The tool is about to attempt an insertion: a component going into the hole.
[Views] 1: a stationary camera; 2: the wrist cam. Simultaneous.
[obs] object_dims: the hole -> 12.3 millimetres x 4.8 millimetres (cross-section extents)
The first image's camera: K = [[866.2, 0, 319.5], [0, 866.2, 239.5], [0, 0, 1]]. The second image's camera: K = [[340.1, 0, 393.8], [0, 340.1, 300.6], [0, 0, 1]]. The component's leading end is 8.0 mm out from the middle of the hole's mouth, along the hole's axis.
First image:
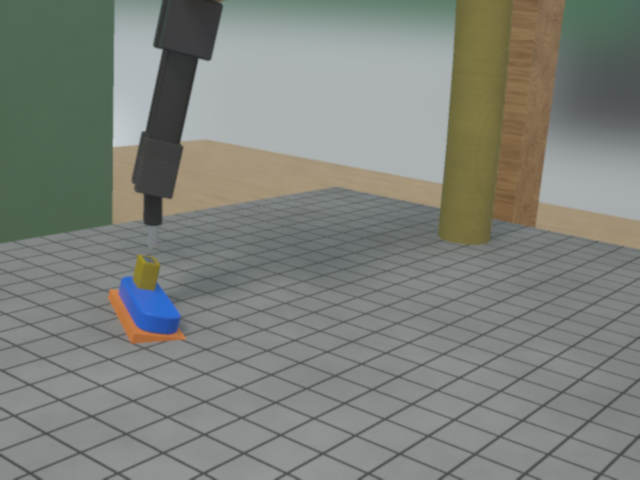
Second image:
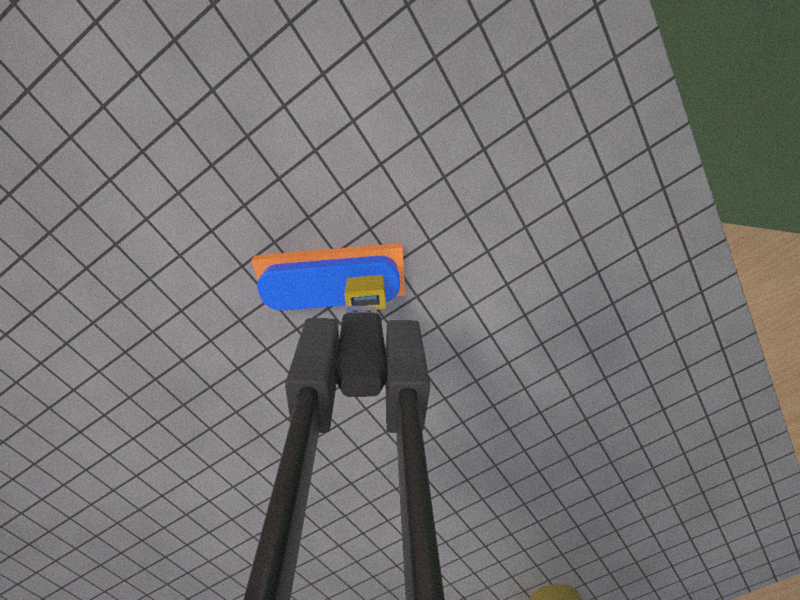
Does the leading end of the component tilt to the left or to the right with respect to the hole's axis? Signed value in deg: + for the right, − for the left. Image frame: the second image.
-1
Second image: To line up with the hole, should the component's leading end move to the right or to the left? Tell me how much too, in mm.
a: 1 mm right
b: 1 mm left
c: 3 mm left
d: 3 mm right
a
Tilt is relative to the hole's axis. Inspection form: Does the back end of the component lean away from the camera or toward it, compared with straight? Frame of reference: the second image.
The back end leans 11° toward the camera.
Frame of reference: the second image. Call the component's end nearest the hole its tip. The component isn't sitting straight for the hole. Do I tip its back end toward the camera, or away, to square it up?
Away
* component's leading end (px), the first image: (152, 245)
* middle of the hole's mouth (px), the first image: (149, 259)
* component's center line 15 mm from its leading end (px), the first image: (152, 217)
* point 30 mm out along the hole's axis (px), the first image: (160, 205)
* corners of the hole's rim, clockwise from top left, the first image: (142, 256), (151, 257), (155, 263), (146, 262)
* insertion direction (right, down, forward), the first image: [-0.24, 0.96, 0.17]
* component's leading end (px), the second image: (361, 311)
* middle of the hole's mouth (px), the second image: (365, 301)
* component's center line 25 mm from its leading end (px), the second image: (361, 338)
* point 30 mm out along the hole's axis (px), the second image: (362, 345)
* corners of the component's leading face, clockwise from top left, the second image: (346, 305), (376, 306), (376, 316), (346, 316)
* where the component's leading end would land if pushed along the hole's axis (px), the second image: (362, 300)
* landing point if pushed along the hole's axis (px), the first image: (149, 260)
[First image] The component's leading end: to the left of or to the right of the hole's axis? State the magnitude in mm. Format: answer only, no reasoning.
0 mm
